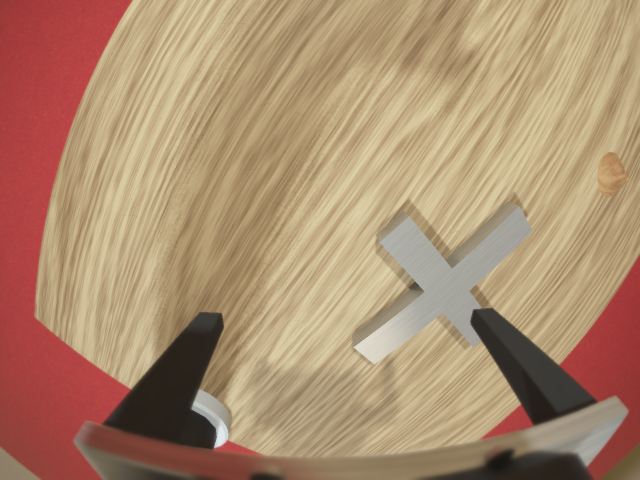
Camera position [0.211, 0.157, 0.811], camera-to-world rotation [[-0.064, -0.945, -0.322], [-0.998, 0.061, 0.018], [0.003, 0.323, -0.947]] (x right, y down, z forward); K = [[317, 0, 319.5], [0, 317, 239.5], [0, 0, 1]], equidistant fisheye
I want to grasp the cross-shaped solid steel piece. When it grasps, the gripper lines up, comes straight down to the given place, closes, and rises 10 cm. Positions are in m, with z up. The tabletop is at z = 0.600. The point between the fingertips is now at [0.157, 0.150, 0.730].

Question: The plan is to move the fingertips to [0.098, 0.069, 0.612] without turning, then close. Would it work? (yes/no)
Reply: yes

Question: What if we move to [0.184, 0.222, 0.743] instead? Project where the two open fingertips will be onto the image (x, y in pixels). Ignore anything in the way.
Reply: [17, 261] and [220, 271]

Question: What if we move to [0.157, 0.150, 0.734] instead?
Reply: [220, 327] and [477, 322]

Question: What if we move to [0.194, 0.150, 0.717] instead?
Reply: [214, 194] and [466, 196]

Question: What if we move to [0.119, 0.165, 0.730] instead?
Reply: [210, 399] and [419, 400]

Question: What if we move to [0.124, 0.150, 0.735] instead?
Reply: [240, 402] and [460, 395]

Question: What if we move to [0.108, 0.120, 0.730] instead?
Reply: [327, 420] and [509, 399]

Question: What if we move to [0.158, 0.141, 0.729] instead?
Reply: [251, 313] and [494, 306]

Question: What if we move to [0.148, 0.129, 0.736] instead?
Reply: [291, 353] and [525, 337]
